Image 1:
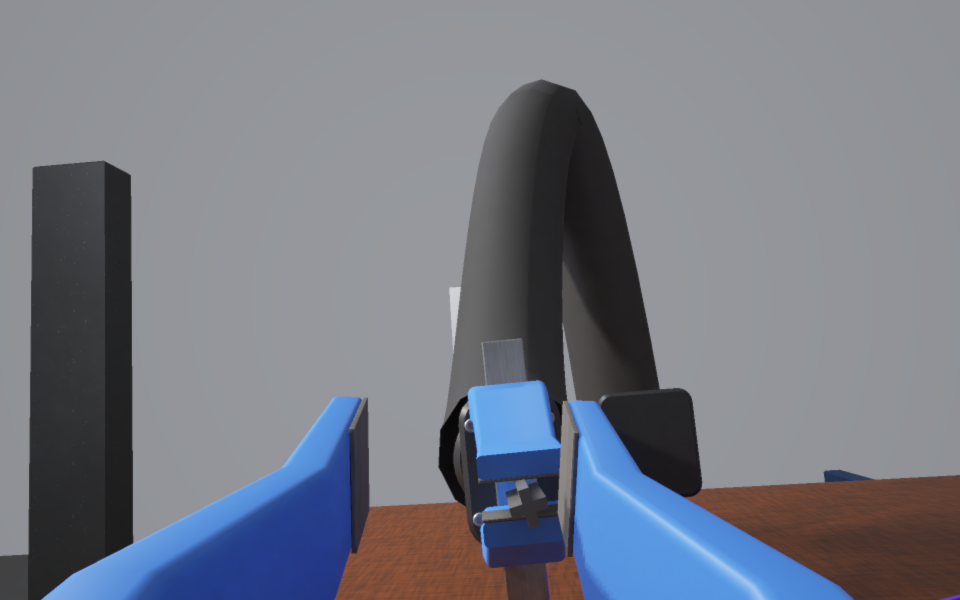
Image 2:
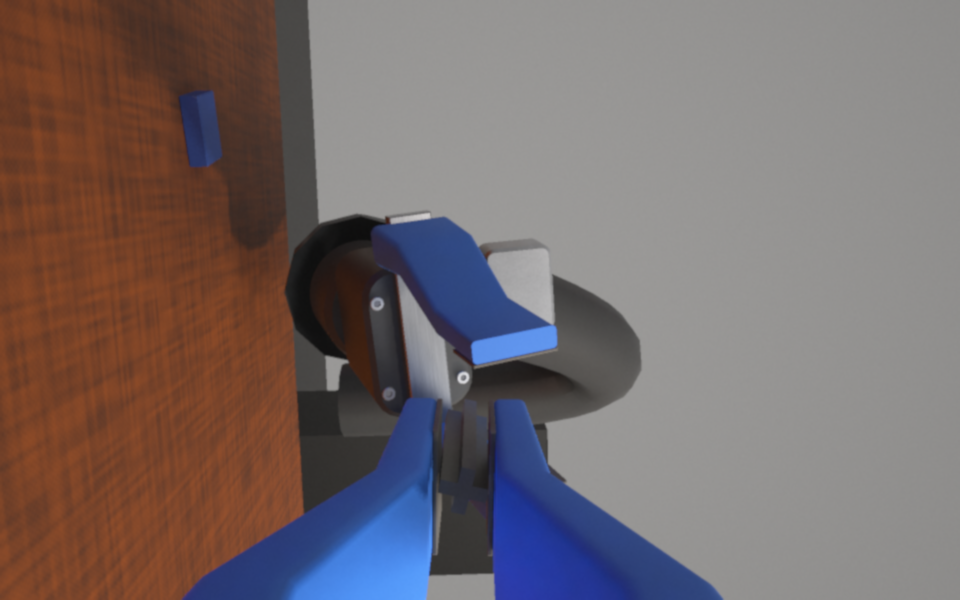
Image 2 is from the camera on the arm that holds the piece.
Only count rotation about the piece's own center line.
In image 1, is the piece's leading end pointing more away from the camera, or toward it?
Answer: Toward

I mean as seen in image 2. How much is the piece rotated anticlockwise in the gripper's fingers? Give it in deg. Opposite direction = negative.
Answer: -12

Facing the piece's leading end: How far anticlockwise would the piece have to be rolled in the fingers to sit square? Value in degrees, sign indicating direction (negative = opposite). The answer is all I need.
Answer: -12

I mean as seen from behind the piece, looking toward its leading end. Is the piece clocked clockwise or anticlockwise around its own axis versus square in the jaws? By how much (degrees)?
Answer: 12° clockwise
